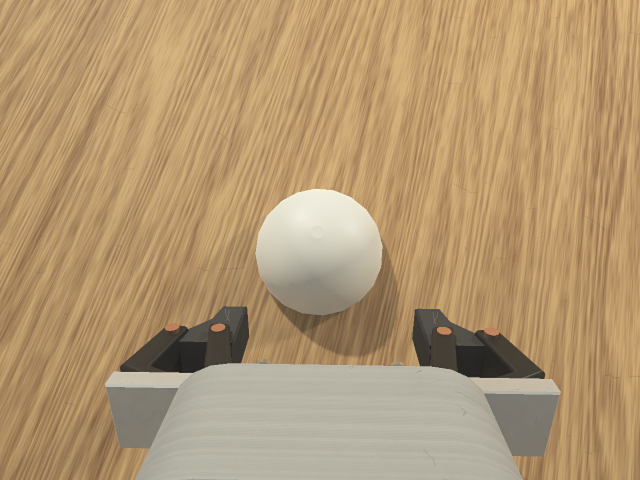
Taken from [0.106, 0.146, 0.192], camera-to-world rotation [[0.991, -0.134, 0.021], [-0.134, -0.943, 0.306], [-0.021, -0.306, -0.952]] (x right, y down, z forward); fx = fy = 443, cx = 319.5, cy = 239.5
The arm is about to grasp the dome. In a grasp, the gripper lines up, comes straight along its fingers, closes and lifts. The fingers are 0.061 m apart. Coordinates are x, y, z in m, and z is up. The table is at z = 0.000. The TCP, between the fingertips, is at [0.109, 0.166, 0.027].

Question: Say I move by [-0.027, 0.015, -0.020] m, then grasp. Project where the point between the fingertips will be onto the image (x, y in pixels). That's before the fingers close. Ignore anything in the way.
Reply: [262, 301]

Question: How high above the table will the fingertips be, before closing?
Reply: 0.007 m

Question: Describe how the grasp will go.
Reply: A finger hits the dome on the way in.

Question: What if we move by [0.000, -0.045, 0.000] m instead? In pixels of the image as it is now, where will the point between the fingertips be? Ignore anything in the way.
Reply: [349, 454]

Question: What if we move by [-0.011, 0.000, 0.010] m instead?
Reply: [298, 323]

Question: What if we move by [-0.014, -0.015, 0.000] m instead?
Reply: [299, 370]

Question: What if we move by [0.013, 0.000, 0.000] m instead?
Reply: [364, 318]

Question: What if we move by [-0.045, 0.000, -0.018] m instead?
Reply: [220, 343]
